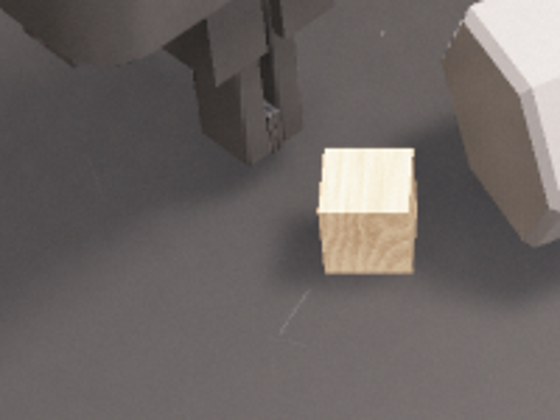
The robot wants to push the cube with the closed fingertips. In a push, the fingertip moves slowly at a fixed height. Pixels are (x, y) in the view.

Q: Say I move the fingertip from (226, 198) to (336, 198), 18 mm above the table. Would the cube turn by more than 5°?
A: No
